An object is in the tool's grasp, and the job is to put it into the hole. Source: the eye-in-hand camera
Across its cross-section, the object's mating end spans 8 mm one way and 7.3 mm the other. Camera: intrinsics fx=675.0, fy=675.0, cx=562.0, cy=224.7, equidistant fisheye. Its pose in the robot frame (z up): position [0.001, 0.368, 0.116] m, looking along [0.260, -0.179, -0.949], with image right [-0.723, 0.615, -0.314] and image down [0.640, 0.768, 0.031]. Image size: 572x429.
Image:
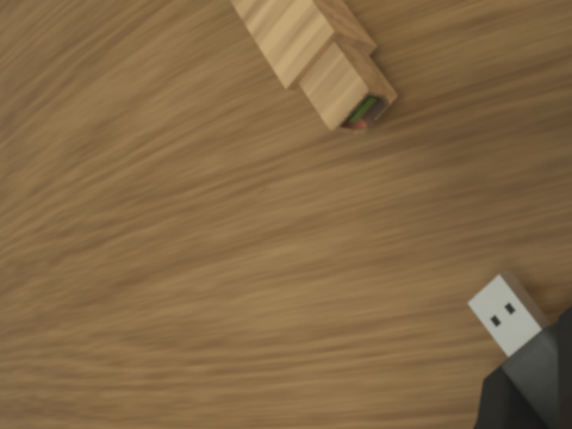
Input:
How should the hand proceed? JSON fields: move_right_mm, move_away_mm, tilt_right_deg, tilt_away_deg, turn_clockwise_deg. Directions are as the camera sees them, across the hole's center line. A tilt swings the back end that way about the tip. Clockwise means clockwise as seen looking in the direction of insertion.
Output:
{"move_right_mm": 0.0, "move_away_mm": -0.2, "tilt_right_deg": 0, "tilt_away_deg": 0, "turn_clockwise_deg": 2}
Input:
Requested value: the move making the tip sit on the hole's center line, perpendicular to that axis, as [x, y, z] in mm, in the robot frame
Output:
[-0.1, 0.0, 0.2]
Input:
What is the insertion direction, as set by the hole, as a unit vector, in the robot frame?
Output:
[0.00, -1.00, 0.00]
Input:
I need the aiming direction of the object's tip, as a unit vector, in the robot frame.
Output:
[0.00, -1.00, 0.00]
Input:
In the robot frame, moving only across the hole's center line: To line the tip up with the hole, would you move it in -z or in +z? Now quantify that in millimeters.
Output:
+z, 0.2 mm
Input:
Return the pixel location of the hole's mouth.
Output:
(365,113)
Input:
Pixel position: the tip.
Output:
(491,285)
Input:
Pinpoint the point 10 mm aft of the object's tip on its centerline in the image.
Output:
(527,330)
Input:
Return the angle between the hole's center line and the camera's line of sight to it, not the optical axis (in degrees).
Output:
62 degrees
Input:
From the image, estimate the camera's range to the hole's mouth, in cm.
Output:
13.0 cm
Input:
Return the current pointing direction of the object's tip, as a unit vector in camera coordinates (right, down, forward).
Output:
[-0.61, -0.77, 0.18]
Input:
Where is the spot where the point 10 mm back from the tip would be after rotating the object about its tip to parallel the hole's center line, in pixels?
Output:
(527,330)
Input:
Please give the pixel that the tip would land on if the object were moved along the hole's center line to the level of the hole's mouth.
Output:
(365,113)
